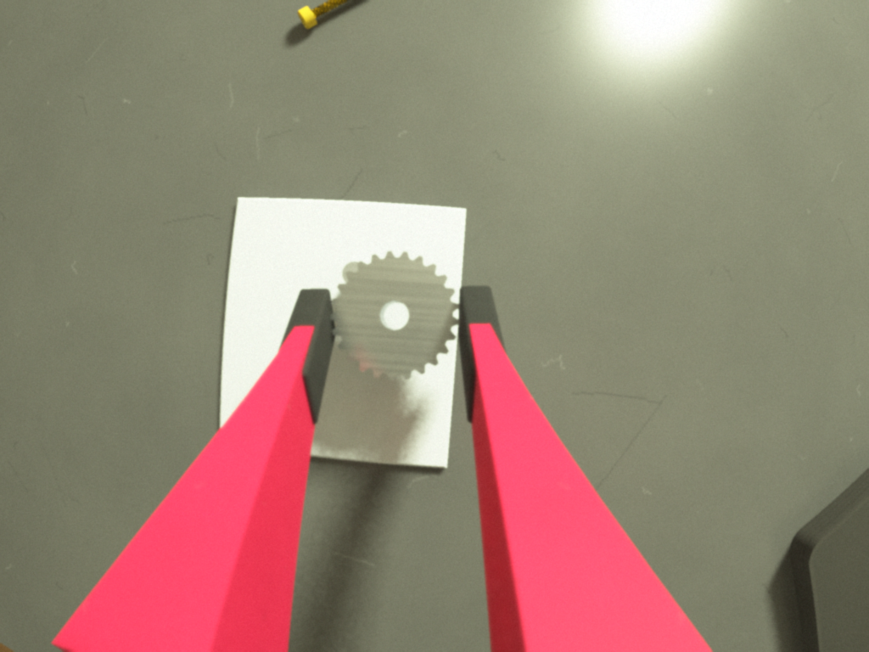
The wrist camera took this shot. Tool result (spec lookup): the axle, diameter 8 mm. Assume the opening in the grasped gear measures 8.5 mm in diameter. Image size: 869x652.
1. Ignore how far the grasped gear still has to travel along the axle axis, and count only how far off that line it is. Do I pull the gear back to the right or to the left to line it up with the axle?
left
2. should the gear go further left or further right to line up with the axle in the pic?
further left
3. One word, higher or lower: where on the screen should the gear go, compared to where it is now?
higher
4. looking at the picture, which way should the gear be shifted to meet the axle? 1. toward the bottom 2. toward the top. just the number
2
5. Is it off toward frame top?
No
